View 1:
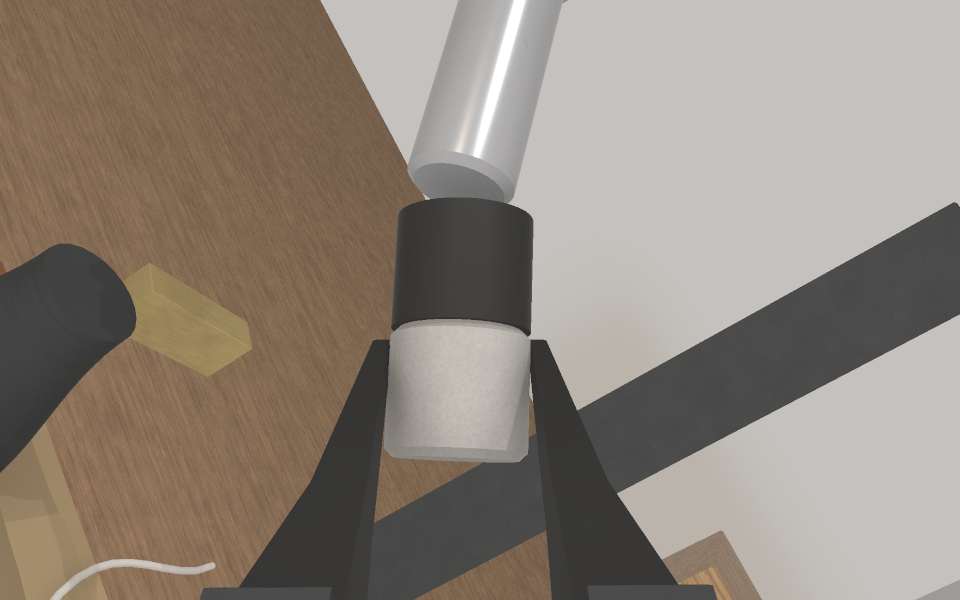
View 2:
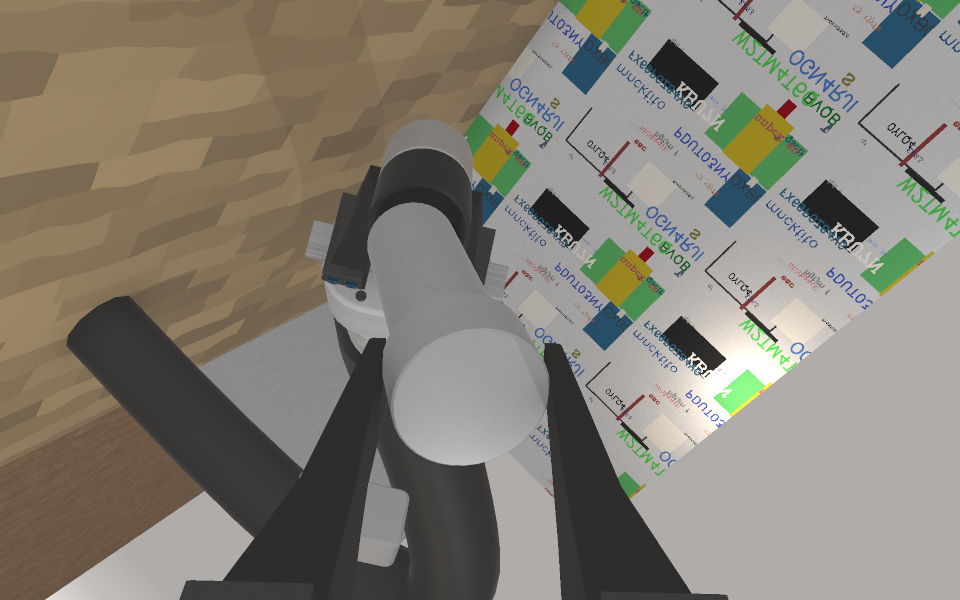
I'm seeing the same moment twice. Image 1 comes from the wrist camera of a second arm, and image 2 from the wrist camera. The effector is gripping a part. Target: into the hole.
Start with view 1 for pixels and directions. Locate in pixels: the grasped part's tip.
(458, 188)
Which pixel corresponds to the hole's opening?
(465, 220)
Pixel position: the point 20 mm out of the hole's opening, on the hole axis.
(469, 141)
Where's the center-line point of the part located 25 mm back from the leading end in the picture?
(483, 101)
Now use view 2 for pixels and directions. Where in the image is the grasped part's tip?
(410, 241)
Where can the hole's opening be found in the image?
(419, 230)
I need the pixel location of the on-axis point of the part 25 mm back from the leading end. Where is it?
(424, 277)
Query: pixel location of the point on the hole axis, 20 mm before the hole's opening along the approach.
(414, 262)
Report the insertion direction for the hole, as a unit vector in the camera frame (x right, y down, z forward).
[0.01, -0.53, 0.85]
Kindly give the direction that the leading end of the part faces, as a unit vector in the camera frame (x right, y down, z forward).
[-0.22, -0.45, 0.87]
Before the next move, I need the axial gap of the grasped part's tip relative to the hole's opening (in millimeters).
8
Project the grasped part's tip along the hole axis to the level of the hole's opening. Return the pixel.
(412, 229)
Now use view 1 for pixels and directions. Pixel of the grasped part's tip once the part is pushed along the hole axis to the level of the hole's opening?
(457, 219)
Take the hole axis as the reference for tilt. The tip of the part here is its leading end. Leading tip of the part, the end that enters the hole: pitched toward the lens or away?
Toward the lens
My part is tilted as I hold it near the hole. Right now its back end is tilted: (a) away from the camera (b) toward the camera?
a
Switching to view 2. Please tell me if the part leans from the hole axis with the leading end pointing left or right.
Left
